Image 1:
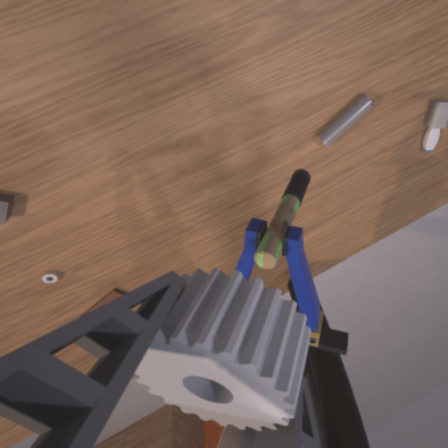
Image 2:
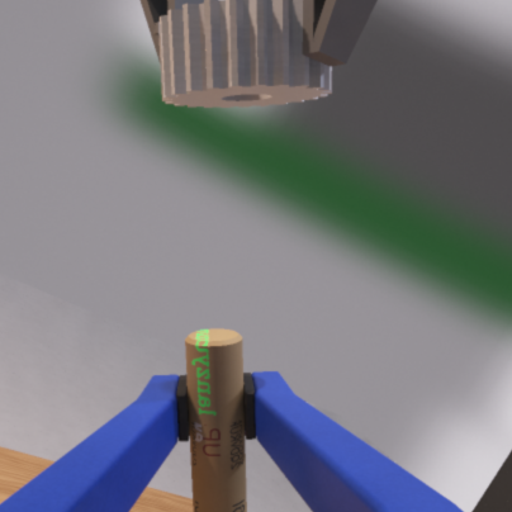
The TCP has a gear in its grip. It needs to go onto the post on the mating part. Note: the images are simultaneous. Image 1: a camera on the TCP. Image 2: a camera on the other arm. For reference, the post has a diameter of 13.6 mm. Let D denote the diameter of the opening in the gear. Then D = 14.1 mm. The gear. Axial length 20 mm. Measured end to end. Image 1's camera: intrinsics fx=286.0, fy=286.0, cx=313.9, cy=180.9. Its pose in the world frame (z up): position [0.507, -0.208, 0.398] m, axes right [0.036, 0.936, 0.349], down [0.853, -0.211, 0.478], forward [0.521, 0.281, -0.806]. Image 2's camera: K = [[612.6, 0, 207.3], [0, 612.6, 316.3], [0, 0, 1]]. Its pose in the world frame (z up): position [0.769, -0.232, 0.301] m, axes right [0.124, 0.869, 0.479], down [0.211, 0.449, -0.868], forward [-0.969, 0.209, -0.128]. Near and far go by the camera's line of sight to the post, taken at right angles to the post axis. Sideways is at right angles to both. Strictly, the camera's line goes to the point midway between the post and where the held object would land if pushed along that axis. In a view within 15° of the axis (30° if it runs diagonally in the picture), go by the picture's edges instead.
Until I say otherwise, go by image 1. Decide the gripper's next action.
Shift the gear 42 mm farther from the camera. Then push it straight on.
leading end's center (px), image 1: [239, 319]
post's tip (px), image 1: [264, 261]
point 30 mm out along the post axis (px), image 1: [244, 308]
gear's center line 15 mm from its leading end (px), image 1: [217, 369]
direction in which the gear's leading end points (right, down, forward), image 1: [0.18, -0.52, 0.83]
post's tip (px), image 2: [213, 334]
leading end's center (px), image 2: [246, 97]
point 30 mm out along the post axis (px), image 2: [208, 205]
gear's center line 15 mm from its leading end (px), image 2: [244, 40]
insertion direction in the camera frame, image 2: [0.04, 0.98, 0.22]
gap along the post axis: 58 mm
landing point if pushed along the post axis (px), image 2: [251, 300]
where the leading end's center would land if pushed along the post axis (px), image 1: [286, 210]
